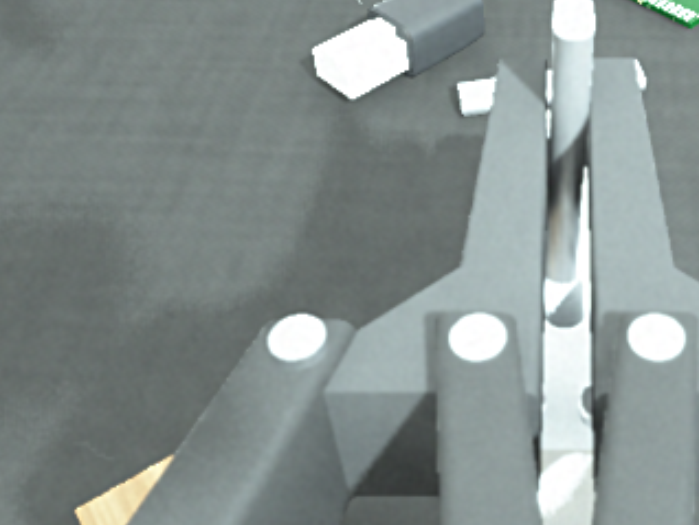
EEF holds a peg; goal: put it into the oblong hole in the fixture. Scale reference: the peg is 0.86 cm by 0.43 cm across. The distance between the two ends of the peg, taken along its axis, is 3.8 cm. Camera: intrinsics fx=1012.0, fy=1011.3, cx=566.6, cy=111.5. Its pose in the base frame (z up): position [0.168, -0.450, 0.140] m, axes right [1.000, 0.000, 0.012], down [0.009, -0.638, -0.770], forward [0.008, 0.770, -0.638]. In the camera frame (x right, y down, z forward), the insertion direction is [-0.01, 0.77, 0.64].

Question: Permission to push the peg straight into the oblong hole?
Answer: Yes. It's lined up and straight, so slide it straight in.
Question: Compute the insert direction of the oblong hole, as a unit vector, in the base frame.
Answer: [0.00, 0.00, -1.00]
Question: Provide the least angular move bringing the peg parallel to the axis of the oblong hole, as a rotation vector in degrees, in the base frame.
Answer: [0, -1, 0]
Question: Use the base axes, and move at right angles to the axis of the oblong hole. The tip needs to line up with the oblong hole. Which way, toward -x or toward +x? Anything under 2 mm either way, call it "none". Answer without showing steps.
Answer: none
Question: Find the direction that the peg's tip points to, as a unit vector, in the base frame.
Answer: [-0.03, 0.00, -1.00]
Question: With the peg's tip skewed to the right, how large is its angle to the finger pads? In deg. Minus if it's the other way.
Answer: -2
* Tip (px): [561, 259]
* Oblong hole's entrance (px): [564, 299]
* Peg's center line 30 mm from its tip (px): [570, 77]
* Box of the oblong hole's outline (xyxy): [543, 272, 585, 328]
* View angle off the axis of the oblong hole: 40°
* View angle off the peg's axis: 42°
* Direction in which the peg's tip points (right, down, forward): [-0.04, 0.77, 0.64]
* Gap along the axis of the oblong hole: 7.6 mm
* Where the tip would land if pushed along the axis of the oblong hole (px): [561, 297]
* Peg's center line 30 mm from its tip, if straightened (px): [563, 77]
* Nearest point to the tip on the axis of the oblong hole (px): [565, 261]
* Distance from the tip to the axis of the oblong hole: 0.6 mm
